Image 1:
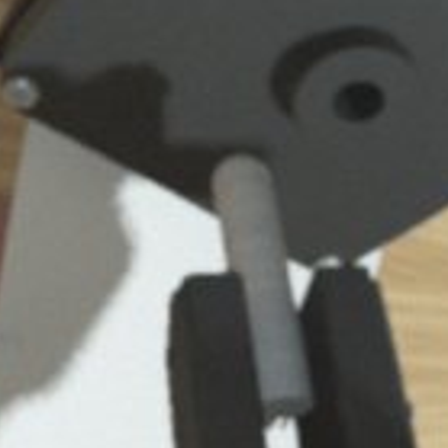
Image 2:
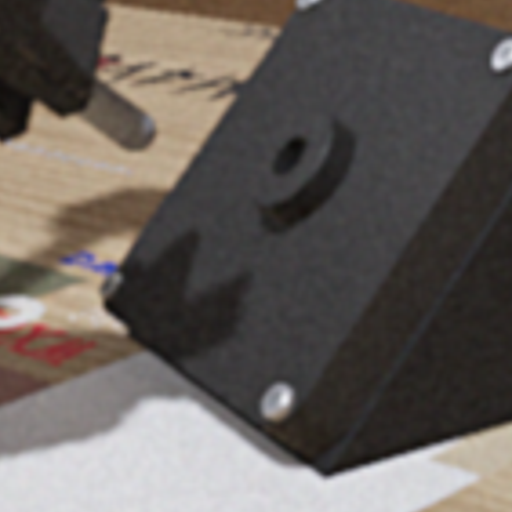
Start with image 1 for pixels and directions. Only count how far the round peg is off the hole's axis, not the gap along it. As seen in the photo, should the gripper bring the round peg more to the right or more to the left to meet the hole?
It should bring it more to the right.
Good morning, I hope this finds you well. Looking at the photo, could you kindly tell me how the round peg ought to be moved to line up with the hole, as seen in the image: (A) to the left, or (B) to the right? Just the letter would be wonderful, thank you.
B
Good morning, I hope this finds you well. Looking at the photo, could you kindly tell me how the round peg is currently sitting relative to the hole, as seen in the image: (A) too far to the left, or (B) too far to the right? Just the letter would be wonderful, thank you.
A
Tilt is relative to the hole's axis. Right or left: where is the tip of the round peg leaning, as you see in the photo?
left
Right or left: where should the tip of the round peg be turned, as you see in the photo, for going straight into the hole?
right
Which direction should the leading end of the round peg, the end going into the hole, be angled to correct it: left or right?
right
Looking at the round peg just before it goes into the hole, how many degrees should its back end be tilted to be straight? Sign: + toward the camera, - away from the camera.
+7°
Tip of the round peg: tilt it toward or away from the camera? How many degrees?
Away, 7°
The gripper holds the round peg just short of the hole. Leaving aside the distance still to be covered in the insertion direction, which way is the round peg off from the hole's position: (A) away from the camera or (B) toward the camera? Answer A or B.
B
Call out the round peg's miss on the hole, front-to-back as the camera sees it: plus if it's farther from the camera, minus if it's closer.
-7 mm
